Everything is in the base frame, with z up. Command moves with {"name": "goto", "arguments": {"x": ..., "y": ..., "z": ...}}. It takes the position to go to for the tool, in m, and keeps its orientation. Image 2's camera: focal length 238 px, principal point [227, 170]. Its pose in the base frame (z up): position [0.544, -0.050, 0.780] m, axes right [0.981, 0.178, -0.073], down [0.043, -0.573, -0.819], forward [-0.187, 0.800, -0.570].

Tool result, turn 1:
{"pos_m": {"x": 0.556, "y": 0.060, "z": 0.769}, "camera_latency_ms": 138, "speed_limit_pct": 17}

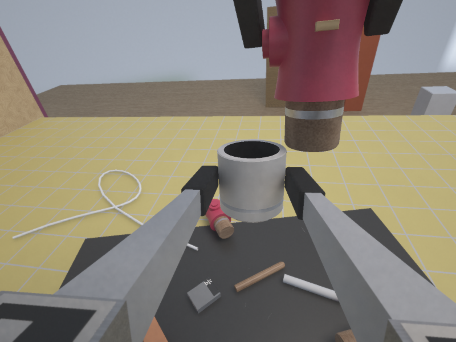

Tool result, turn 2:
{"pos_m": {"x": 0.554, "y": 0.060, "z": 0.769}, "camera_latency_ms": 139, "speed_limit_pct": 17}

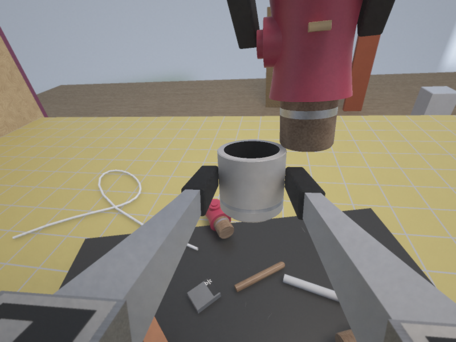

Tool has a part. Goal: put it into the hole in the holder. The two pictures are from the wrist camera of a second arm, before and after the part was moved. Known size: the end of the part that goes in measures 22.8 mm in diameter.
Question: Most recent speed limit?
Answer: 17%
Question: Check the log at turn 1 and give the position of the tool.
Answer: {"x": 0.556, "y": 0.060, "z": 0.769}
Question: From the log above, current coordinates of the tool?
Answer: {"x": 0.554, "y": 0.060, "z": 0.769}
